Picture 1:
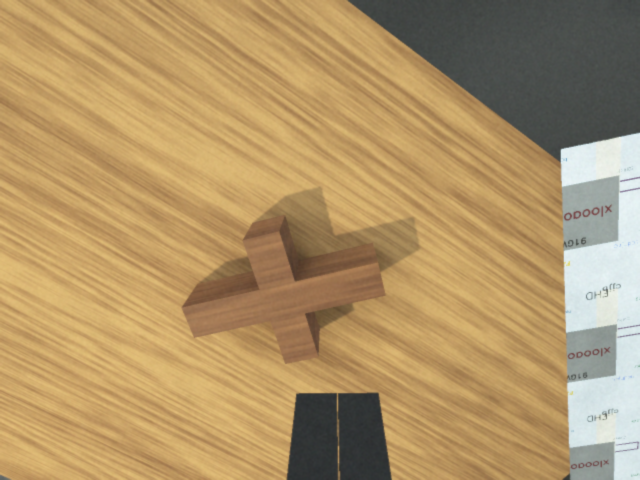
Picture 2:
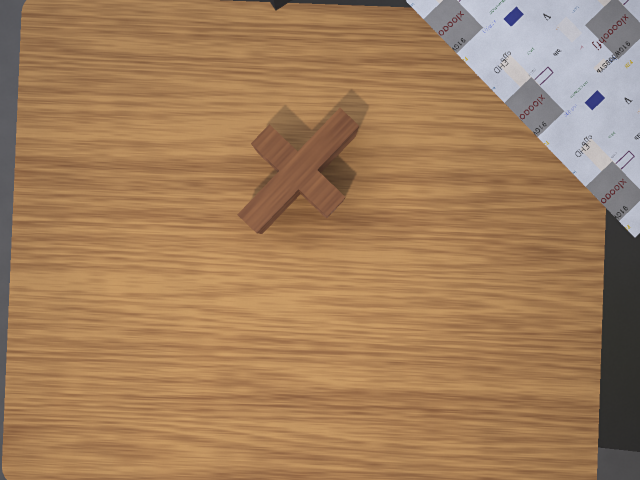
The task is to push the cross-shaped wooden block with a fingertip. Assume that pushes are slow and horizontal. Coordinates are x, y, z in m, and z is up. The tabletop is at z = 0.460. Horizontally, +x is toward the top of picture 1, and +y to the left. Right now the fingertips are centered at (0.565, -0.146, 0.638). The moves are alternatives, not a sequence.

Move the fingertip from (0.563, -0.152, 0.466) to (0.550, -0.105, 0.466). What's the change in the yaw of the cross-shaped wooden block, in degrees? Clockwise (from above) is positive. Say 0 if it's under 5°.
-23

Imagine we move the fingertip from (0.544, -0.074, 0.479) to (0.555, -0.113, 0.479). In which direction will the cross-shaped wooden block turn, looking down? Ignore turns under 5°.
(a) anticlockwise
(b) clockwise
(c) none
b

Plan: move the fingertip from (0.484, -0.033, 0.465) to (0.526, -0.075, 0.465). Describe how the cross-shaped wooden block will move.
It slides, and turns clockwise by about 20° (seen from above).

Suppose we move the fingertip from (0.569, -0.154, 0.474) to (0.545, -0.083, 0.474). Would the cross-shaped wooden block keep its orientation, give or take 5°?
No

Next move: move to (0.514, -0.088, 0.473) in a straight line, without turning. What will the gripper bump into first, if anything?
The cross-shaped wooden block

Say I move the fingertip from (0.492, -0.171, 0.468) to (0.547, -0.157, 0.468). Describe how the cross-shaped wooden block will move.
It slides, and turns counterclockwise by about 30° (seen from above).
